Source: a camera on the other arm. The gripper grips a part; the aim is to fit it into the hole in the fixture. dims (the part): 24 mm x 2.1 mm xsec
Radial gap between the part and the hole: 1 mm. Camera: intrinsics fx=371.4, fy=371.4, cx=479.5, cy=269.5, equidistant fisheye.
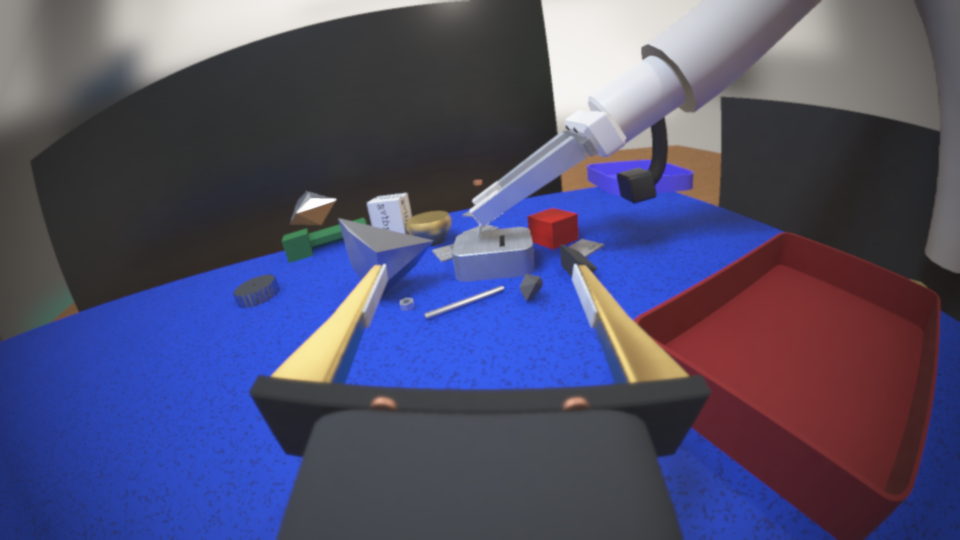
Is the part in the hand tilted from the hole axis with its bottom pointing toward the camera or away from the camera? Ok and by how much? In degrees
8 deg away
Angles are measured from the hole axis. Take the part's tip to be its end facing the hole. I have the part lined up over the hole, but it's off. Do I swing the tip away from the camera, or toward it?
Toward the camera.
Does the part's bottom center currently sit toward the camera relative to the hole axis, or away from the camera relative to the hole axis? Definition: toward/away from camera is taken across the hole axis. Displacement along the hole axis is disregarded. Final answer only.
Away
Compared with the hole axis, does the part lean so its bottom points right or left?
Left
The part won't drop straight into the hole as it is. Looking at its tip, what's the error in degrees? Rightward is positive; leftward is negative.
-19°
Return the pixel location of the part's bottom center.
(479, 232)
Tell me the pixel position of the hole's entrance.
(502, 240)
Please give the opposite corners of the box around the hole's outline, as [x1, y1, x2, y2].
[499, 235, 504, 246]
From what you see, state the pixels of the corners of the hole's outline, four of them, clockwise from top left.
(499, 235), (504, 235), (504, 246), (499, 246)
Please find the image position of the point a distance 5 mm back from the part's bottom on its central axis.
(480, 227)
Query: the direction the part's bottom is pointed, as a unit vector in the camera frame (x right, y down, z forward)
[-0.20, 0.83, 0.52]
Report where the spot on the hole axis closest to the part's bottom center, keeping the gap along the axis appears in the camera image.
(501, 237)
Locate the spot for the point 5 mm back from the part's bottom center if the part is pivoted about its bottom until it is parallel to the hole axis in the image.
(478, 227)
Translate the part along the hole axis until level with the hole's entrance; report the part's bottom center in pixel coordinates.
(479, 235)
